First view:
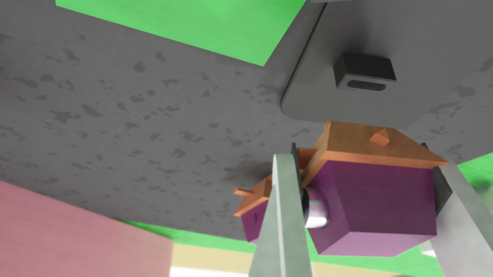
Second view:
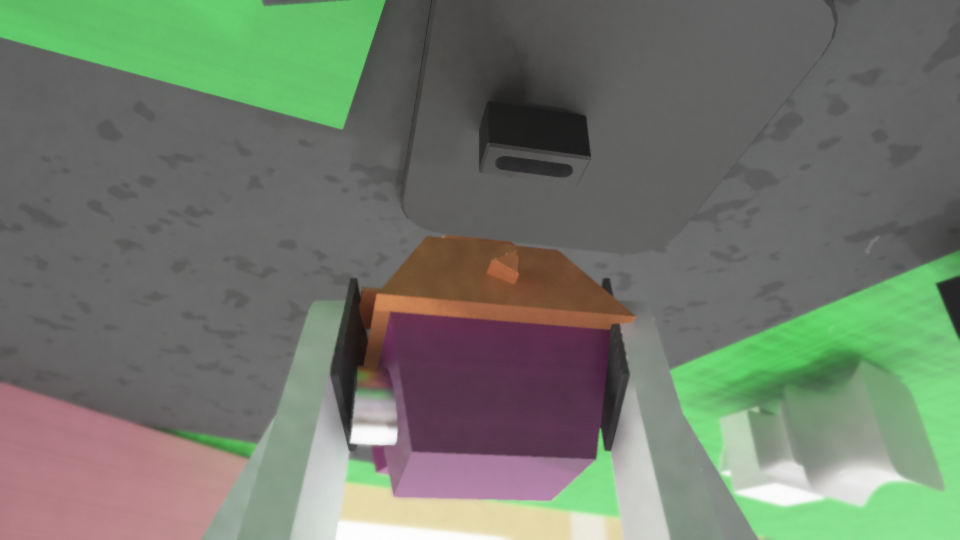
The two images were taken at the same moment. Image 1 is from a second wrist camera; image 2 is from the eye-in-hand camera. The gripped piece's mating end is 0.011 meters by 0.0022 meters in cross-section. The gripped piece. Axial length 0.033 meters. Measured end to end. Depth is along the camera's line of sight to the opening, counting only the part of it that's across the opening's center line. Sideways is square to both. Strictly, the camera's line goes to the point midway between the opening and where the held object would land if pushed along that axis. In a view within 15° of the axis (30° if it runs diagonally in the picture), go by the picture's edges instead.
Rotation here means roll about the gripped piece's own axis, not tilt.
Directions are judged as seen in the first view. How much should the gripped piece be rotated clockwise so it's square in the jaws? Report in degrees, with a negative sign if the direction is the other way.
-13
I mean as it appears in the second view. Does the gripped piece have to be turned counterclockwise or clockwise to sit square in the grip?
Counterclockwise
